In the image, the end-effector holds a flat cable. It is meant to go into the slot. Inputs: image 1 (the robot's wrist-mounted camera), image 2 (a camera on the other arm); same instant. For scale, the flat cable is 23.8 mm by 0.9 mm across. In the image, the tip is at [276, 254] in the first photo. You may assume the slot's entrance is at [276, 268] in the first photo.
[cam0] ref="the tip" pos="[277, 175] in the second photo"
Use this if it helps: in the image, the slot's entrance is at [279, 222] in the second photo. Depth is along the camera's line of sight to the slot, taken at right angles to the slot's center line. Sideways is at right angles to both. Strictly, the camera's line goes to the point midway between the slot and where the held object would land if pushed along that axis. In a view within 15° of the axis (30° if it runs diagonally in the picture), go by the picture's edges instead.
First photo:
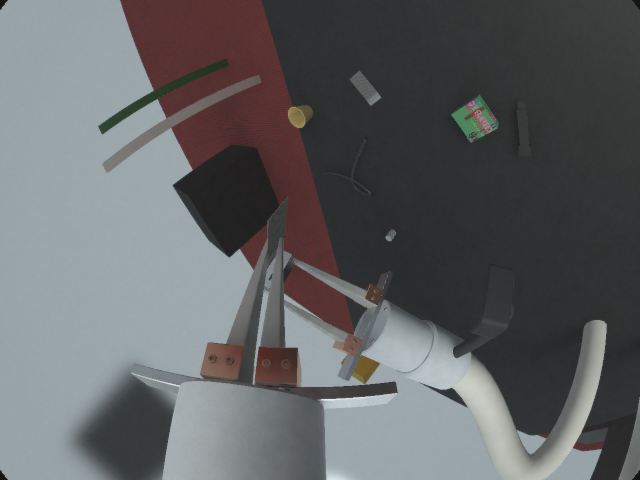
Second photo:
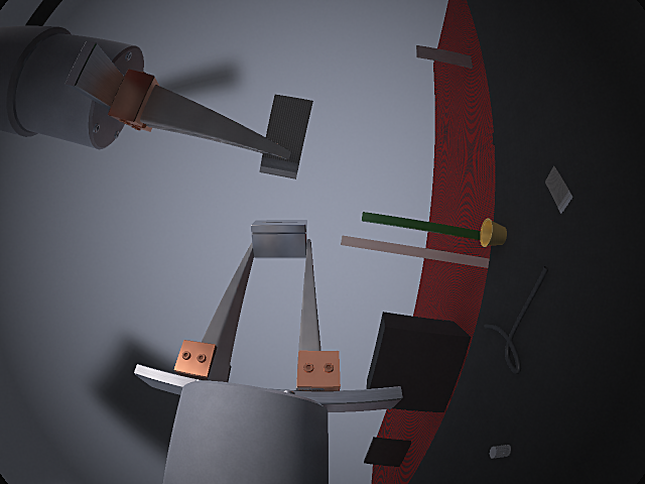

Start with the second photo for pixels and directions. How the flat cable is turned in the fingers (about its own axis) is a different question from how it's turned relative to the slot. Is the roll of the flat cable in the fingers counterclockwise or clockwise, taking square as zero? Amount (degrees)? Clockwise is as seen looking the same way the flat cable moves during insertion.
clockwise, 25°
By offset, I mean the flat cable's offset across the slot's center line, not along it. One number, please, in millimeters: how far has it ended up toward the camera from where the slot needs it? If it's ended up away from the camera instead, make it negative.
+5 mm
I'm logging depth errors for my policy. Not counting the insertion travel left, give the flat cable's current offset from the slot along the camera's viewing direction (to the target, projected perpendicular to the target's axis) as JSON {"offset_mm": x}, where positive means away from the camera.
{"offset_mm": -5}
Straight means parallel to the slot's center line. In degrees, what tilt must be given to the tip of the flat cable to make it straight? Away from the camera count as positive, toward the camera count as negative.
-7°
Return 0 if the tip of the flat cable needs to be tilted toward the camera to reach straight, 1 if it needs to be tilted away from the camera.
0
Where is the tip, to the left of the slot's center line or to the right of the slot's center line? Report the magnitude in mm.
0 mm
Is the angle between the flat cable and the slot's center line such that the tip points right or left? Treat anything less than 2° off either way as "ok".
left
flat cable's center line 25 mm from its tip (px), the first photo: [277, 234]
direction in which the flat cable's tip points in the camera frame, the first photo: [-0.17, 0.60, 0.78]
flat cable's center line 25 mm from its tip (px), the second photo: [285, 136]
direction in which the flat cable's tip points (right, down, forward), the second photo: [-0.22, 0.90, 0.39]
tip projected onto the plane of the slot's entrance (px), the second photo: [279, 224]
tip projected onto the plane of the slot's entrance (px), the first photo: [281, 269]
